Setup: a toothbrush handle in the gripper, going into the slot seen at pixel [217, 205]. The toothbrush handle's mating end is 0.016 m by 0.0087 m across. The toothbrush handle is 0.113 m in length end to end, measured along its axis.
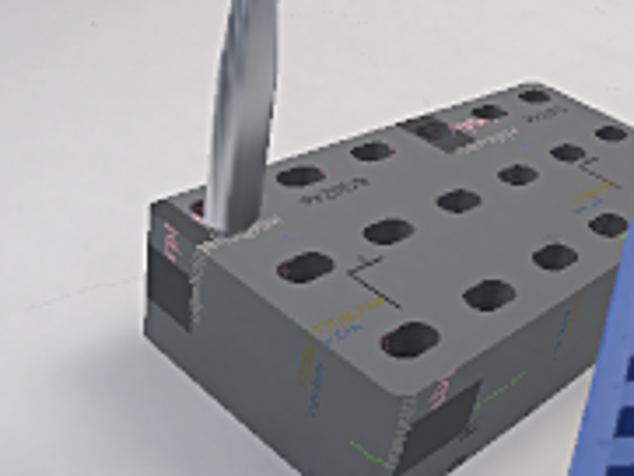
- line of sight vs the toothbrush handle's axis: 57.2°
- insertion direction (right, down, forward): [-0.13, 0.85, 0.51]
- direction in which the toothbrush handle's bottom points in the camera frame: [-0.13, 0.84, 0.52]
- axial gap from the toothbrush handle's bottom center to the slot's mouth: 9.9 mm
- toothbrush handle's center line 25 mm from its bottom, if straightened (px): (240, 144)
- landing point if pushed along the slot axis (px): (228, 261)
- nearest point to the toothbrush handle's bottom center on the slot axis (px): (220, 175)
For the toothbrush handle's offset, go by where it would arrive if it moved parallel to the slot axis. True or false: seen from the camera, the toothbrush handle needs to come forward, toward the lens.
False
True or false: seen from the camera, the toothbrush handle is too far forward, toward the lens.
True
